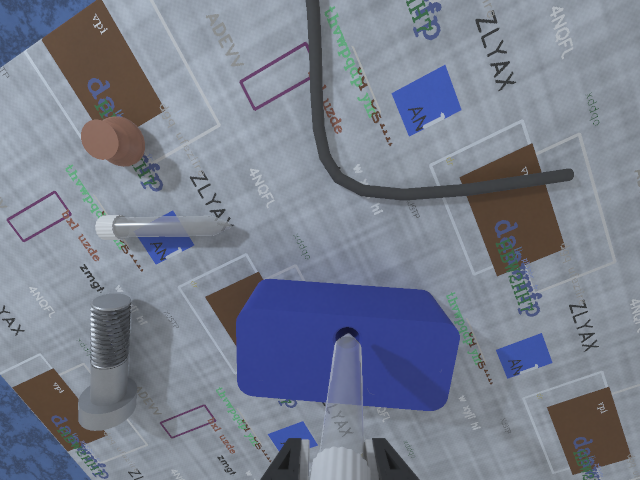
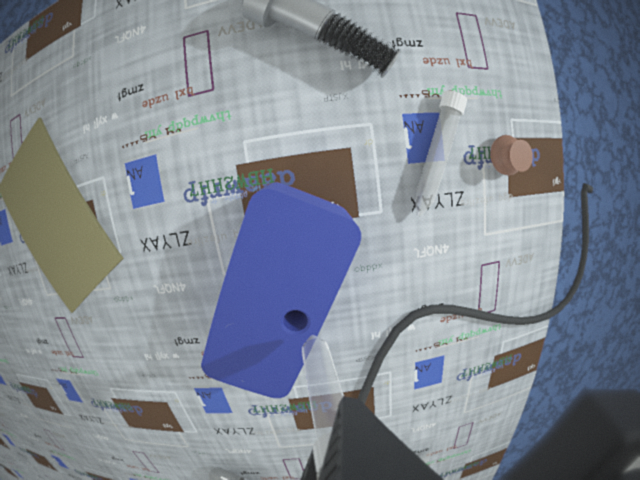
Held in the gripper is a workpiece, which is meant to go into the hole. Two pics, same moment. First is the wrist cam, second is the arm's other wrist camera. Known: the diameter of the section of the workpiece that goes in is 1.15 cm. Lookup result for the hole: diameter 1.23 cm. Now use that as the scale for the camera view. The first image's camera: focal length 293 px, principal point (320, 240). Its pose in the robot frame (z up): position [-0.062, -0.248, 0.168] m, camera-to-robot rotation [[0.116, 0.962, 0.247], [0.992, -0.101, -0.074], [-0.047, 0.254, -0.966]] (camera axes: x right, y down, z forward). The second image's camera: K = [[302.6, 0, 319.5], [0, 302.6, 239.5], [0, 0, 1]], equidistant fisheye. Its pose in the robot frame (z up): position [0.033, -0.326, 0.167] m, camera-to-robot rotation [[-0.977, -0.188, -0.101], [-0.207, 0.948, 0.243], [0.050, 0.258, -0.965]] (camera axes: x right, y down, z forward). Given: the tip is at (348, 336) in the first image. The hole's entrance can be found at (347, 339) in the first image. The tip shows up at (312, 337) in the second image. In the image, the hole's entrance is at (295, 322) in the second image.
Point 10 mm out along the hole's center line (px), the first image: (348, 352)
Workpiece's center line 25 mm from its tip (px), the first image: (346, 370)
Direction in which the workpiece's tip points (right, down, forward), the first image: [0.12, -0.19, 0.97]
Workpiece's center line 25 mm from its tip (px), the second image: (319, 369)
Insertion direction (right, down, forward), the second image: [-0.05, -0.26, 0.96]
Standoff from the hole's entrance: 10.4 mm
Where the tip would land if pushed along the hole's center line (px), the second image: (312, 326)
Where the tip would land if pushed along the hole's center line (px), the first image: (347, 324)
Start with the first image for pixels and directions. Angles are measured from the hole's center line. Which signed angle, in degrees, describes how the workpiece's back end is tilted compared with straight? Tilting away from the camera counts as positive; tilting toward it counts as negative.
-4°
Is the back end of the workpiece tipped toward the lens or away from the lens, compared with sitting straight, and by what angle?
Toward the lens, 4°
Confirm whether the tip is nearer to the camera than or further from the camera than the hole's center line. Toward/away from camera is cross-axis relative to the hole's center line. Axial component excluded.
Nearer
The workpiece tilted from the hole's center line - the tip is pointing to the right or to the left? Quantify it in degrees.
4° right
